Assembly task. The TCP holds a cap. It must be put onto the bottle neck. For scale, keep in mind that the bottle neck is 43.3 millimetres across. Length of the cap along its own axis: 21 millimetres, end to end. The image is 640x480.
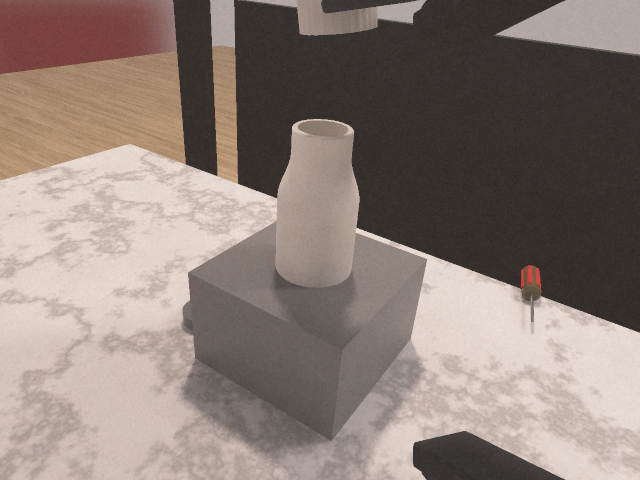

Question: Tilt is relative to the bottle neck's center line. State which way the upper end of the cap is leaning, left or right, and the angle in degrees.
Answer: Left, 9 degrees

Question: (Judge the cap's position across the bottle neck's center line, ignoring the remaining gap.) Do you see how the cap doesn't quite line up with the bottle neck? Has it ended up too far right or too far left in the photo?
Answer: It's ended up too far right.

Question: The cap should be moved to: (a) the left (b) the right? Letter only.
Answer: a
